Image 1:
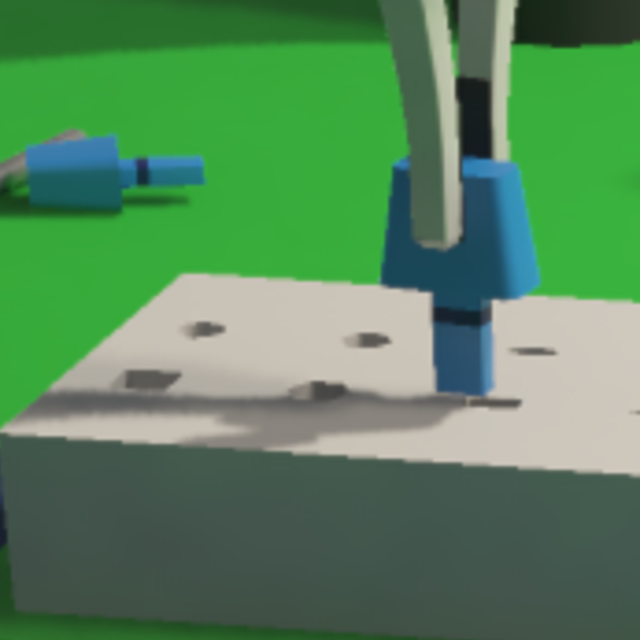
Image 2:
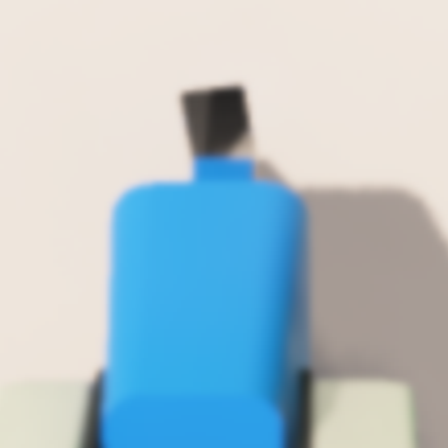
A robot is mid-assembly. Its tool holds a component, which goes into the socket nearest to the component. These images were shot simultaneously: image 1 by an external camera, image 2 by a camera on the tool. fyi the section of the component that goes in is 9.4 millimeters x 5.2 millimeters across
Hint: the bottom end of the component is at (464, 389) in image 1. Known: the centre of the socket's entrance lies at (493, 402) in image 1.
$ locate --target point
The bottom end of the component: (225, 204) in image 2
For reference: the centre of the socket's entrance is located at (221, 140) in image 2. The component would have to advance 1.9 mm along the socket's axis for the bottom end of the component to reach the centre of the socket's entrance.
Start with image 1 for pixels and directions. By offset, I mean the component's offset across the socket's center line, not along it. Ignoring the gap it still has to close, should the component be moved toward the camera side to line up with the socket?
Yes
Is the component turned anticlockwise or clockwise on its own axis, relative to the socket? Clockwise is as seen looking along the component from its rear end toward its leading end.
clockwise
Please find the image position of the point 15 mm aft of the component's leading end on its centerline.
(461, 309)
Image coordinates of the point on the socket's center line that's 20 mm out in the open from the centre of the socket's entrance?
(488, 294)
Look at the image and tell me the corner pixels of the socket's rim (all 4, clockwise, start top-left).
(469, 395), (523, 399), (516, 409), (462, 405)
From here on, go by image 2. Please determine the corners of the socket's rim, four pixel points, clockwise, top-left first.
(179, 93), (244, 84), (262, 186), (199, 194)
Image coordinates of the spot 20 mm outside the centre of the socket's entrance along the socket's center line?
(208, 265)
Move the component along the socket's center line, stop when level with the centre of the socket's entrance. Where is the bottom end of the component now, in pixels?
(226, 193)
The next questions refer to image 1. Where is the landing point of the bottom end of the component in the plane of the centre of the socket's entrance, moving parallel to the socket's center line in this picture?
(465, 399)
